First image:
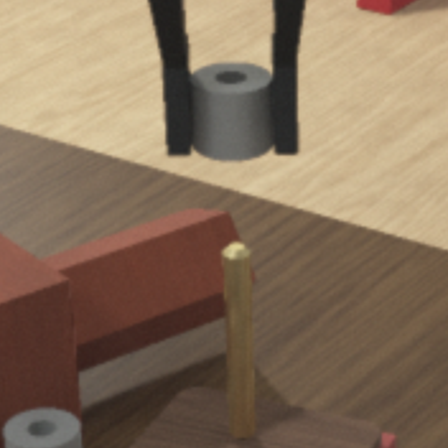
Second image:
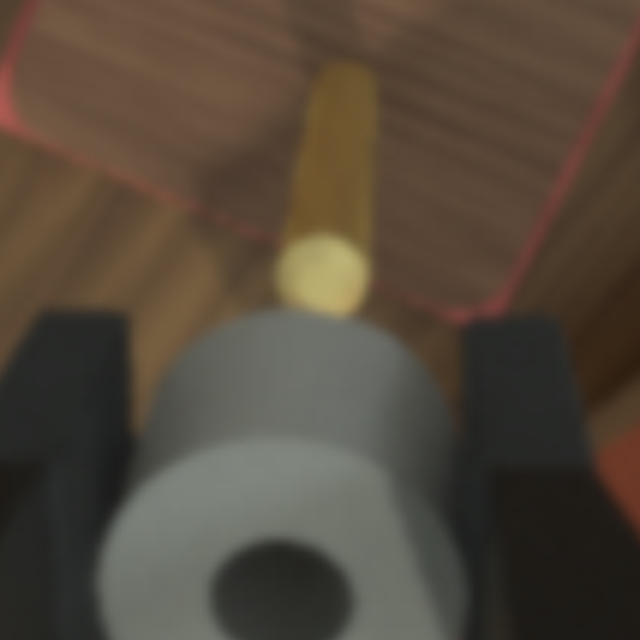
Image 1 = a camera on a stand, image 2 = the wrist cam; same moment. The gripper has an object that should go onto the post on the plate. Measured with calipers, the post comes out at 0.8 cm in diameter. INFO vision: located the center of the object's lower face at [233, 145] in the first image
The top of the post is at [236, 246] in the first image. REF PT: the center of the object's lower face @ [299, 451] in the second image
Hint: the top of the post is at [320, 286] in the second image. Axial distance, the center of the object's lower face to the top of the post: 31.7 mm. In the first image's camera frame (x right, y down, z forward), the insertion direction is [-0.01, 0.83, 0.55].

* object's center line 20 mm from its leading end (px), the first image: [230, 77]
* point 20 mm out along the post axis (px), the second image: [308, 382]
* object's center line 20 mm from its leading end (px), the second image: [281, 600]
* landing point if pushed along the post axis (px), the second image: [320, 286]
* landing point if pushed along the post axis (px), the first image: [236, 246]
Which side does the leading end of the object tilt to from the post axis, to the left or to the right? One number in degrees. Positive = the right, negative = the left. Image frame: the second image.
0
